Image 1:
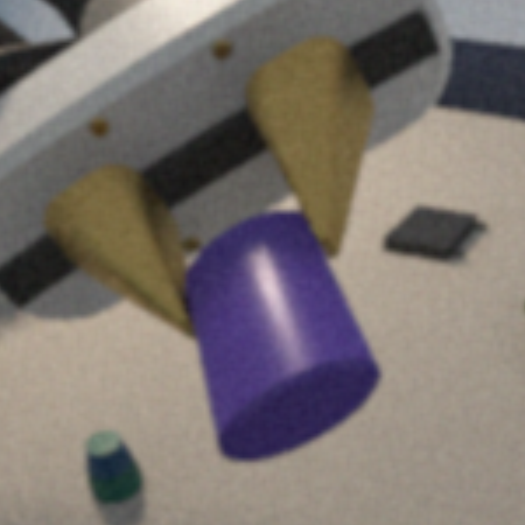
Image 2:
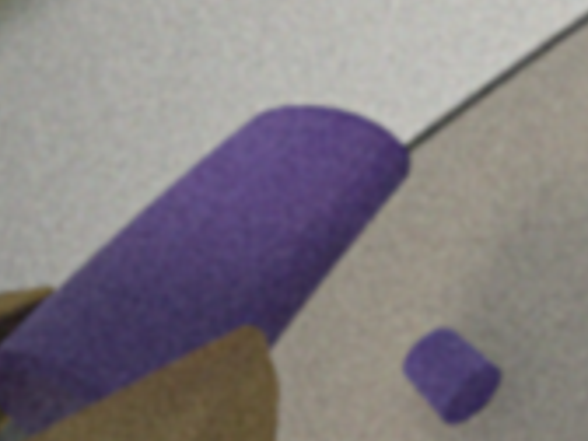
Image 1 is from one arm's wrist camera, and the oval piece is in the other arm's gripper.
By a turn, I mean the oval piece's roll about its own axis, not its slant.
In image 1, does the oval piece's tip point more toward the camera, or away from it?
toward

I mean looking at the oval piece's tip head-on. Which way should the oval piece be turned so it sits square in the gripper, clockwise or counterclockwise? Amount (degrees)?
0°

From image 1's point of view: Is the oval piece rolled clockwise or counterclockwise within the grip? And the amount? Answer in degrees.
0°
